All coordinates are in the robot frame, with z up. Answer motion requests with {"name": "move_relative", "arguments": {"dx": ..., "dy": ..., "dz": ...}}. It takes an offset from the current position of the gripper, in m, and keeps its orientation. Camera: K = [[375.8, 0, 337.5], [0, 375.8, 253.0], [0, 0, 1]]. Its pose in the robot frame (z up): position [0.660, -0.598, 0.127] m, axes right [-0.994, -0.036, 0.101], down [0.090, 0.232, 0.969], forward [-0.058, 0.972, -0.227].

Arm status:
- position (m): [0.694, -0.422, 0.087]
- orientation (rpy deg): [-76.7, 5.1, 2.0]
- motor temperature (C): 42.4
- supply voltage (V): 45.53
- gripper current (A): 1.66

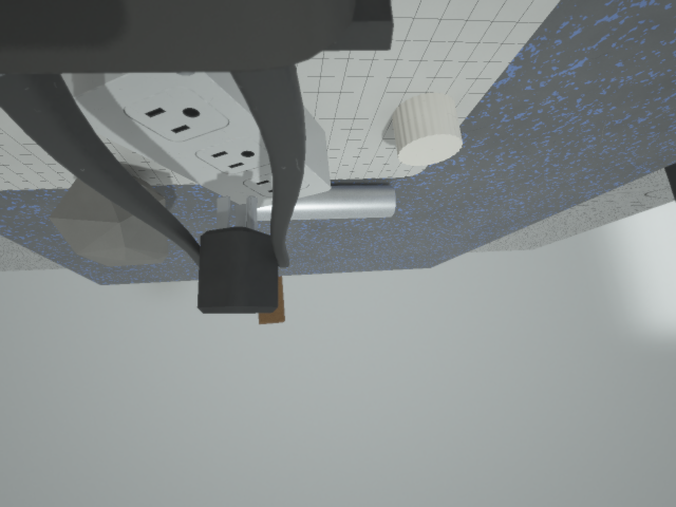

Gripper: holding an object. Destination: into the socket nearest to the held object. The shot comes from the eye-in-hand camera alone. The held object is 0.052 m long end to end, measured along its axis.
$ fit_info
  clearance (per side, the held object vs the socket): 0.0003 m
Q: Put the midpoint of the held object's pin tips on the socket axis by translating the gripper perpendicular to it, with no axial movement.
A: {"name": "move_relative", "arguments": {"dx": 0.001, "dy": -0.002, "dz": 0.000}}
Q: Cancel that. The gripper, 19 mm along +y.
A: {"name": "move_relative", "arguments": {"dx": 0.000, "dy": 0.019, "dz": 0.000}}
